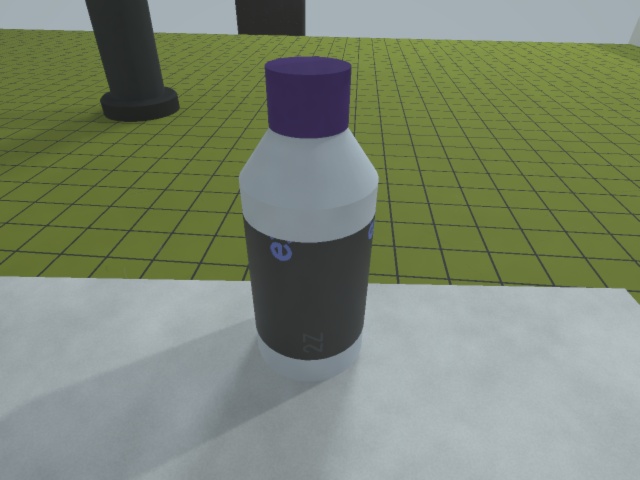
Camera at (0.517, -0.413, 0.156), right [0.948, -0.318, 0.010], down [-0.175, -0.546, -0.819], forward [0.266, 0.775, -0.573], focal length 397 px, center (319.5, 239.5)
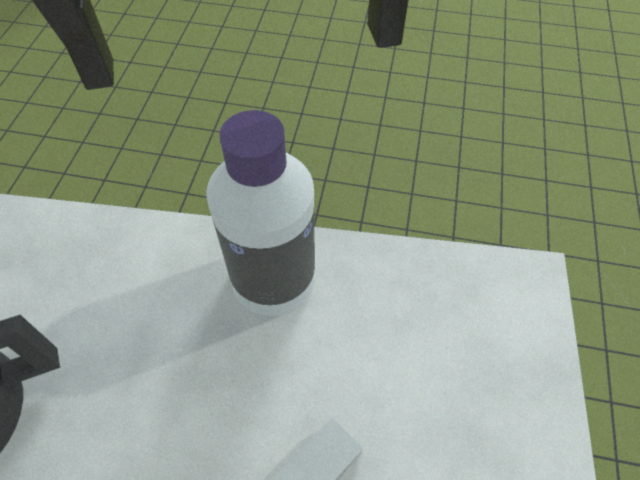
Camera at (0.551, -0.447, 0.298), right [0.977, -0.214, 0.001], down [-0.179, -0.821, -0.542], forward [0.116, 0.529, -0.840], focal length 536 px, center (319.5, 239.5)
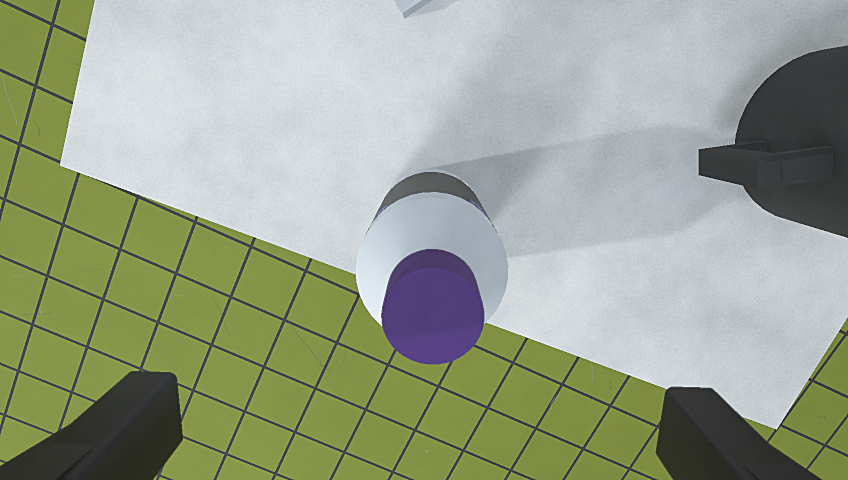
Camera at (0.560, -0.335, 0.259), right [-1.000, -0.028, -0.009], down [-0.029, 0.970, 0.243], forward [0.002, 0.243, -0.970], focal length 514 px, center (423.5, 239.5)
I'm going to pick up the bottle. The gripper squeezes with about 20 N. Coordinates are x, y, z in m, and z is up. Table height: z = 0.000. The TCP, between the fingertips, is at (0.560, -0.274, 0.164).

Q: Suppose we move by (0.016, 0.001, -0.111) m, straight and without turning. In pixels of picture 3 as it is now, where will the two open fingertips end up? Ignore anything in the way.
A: (267, 259) and (504, 265)

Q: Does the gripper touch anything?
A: Yes
